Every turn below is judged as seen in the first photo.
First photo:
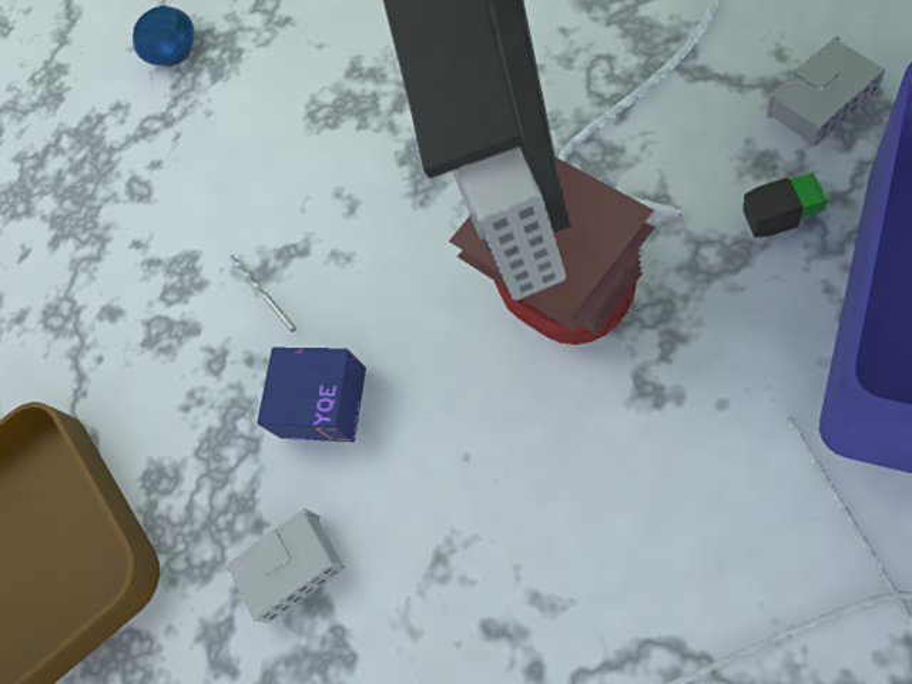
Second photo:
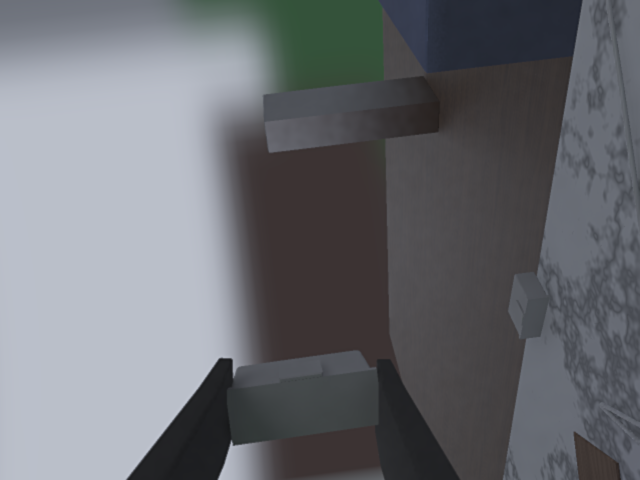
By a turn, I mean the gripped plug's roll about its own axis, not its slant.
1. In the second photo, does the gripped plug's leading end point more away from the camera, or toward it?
away

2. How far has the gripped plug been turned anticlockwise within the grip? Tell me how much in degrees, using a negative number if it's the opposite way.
-7.3
